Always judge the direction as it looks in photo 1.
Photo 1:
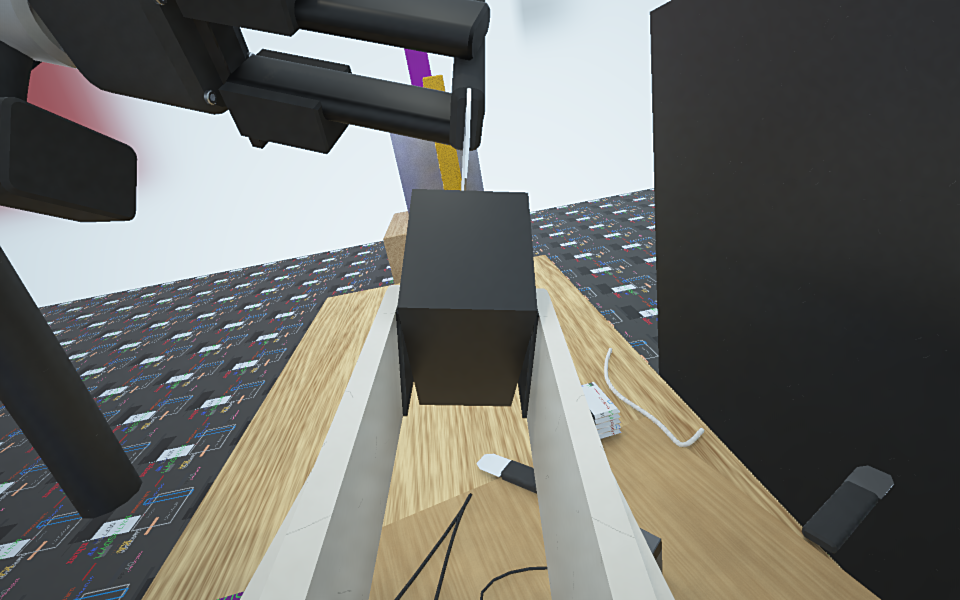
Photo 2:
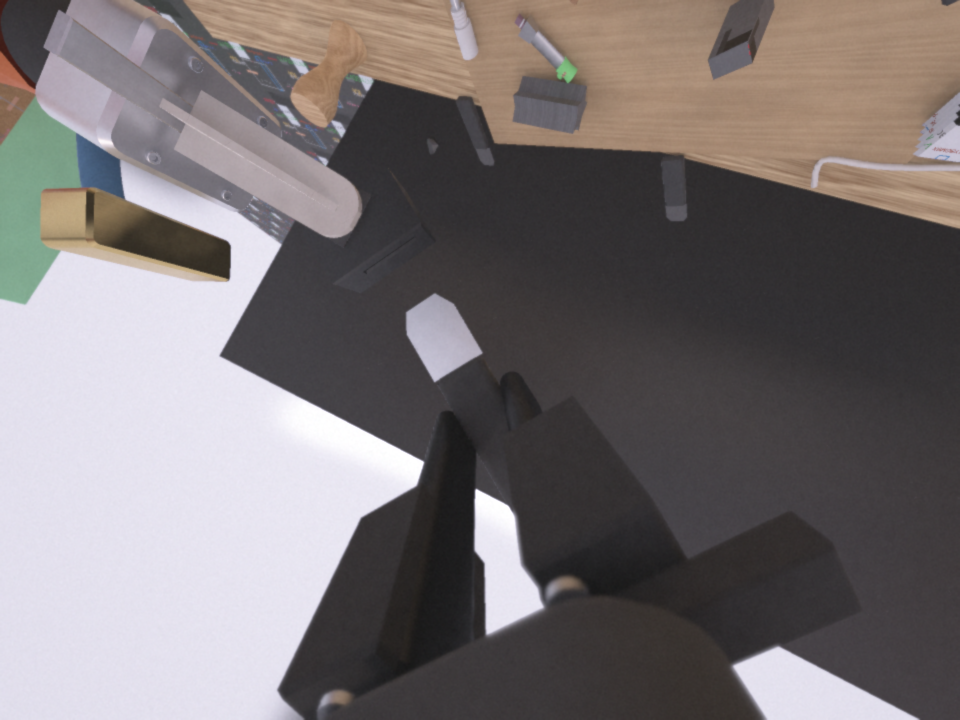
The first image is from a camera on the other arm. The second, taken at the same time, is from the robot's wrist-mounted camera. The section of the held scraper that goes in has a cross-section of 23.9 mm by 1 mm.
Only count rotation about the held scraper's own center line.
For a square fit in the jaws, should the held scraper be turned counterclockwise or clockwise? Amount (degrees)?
3° counterclockwise
